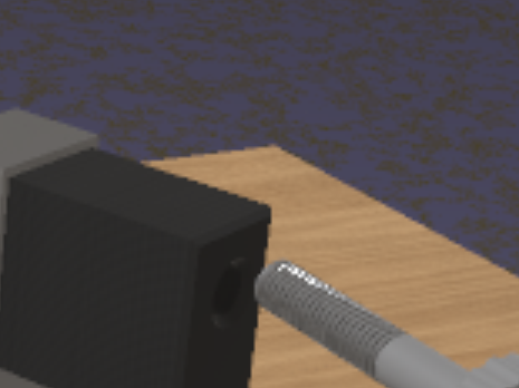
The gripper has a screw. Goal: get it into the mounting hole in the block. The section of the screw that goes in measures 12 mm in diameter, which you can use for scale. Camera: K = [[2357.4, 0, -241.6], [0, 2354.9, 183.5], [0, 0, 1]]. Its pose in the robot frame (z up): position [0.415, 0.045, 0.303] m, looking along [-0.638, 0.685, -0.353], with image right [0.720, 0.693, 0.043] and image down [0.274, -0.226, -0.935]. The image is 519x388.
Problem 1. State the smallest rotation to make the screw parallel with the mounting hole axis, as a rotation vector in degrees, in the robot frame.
[0, 0, 22]
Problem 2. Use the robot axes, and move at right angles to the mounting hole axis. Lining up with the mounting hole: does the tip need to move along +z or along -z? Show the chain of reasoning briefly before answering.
Move toward the bottom of the picture ≈ 5.1 mm, along [0.00, -0.43, -0.90]
Move to the far side ≈ 3.3 mm, along [0.00, 0.90, -0.43]
z: 5.1 × -0.9 + 3.3 × -0.43 = -6.0 mm
=> -z
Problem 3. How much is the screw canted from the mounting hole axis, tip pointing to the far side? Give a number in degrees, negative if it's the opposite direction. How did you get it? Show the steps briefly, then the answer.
If it were straight, the screw would be seen about 63° from end-on
It's seen about 44° from end-on
Its back end leans 63 - 44 = 19° to the near side, so its tip points to the far side
=> 19
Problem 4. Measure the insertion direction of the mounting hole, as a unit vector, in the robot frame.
[-1.00, 0.00, 0.00]
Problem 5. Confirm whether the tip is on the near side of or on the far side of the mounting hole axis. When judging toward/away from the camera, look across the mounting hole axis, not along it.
Near side
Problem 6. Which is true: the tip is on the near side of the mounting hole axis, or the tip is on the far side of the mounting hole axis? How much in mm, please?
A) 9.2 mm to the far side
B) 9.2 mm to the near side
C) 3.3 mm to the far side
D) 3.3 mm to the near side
D
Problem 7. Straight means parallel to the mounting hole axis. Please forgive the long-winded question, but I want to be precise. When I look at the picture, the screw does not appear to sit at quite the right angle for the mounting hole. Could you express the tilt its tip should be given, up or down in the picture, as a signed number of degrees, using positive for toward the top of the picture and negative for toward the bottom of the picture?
-9°
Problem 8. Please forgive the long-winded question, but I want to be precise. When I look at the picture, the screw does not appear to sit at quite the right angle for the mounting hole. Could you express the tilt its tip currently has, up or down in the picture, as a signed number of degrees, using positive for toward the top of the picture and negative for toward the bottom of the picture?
+9°
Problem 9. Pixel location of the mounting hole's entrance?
(233, 293)
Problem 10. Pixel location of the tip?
(275, 283)
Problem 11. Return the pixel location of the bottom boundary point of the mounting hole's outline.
(223, 319)
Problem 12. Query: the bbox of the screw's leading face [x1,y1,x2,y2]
[253, 259, 297, 308]
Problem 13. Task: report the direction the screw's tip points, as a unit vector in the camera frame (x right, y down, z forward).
[-0.41, -0.34, 0.85]
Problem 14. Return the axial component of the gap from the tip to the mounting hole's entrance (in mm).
10.7
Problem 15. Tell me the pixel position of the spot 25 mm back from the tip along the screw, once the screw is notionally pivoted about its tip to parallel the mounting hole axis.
(378, 319)
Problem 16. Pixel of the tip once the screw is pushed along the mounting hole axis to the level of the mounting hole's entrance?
(234, 269)
